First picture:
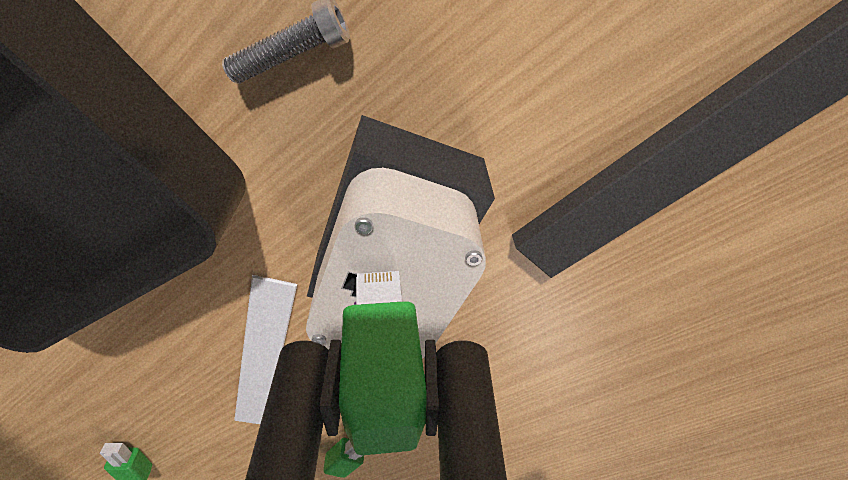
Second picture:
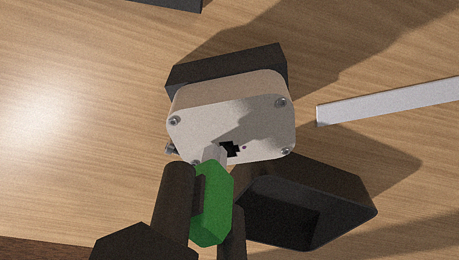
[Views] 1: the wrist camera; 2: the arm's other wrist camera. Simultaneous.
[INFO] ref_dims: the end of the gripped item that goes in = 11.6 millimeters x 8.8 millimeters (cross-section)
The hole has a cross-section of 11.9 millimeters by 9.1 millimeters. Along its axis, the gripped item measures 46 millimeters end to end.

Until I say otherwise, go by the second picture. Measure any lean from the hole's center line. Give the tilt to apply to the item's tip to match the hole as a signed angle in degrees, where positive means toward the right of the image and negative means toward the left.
-3.5°
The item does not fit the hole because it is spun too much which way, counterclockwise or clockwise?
counterclockwise
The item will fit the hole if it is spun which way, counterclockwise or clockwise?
clockwise
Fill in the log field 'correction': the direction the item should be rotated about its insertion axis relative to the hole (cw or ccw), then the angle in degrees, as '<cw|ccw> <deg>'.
cw 21.1
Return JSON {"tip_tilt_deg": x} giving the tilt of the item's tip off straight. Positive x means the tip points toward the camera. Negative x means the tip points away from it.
{"tip_tilt_deg": -3.6}
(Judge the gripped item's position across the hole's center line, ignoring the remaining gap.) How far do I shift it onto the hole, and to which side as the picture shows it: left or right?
6.5 mm to the right
